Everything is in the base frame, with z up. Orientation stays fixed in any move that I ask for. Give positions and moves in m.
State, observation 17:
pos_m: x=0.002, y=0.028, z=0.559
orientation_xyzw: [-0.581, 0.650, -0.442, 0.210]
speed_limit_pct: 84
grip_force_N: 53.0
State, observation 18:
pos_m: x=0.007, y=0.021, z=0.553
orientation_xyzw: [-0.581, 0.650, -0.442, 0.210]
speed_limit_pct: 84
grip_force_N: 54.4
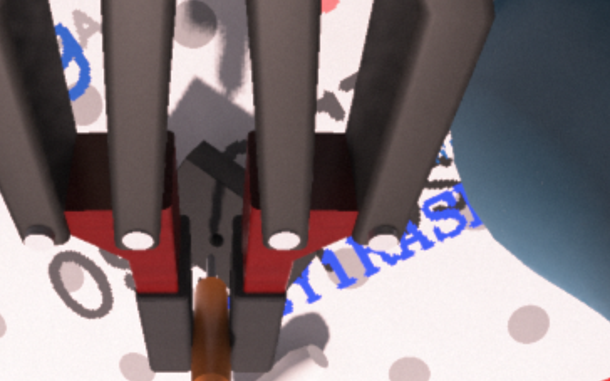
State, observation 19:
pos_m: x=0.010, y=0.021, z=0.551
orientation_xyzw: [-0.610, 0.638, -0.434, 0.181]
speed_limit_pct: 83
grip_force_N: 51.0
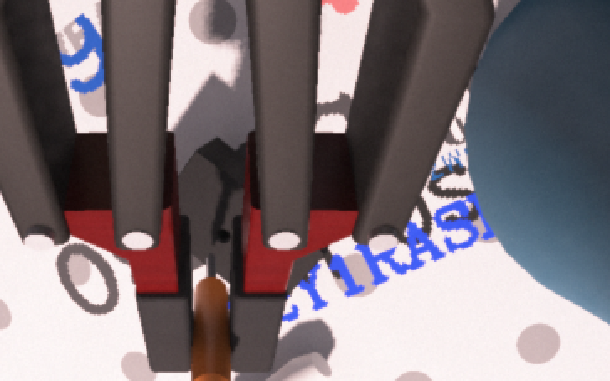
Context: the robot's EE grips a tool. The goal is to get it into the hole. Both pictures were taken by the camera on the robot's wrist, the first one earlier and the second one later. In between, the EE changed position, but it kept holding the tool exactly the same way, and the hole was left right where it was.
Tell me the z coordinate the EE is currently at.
0.551 m
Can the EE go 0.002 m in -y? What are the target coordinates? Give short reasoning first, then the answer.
Now at x=0.010, y=0.021, z=0.551
Move by x=0.000, y=-0.002, z=0.000
x: 0.010 + 0.000 = 0.010
y: 0.021 - 0.002 = 0.019
z: 0.551 + 0.000 = 0.551
So: x=0.010, y=0.019, z=0.551
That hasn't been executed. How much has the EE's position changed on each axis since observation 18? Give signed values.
x=0.003, y=0.000, z=-0.002
